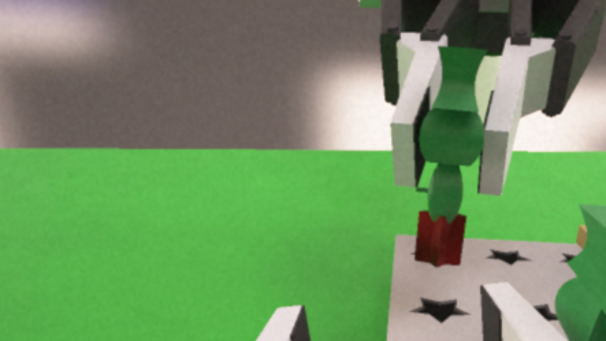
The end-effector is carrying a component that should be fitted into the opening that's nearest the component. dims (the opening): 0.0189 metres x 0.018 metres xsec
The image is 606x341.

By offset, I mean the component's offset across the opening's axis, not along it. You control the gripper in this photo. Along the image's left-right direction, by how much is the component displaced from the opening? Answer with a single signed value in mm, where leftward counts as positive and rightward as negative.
+2.3 mm
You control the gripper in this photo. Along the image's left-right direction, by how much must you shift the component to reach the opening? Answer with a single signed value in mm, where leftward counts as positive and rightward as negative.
-2.3 mm
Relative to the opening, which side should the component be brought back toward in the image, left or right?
Right
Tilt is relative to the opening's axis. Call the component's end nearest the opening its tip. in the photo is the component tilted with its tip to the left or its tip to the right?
left
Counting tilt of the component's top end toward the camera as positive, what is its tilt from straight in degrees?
-3°
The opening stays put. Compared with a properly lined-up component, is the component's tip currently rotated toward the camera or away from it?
The tip is rotated 3° toward the camera.
